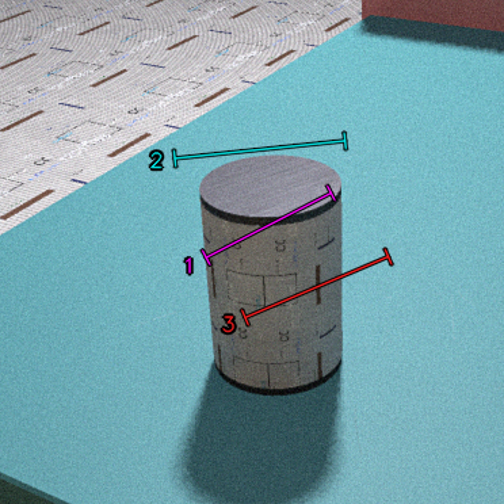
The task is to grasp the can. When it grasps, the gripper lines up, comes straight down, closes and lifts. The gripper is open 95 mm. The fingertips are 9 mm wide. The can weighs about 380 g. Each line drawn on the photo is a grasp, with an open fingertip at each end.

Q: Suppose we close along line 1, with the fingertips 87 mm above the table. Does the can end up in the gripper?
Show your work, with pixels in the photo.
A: Open fingertips: [206, 257] and [331, 193]
Way in: clear.
The fingers overlap it by 23 mm from their tips.
Width at the pads: 73 mm
Once gripped, the pads press on it head-on.
Weight: about 380 g
Center of mass: [274, 274], 1 mm horizontally from the middle of where it's gripped
The pads can hold that.
Answer: Yes.
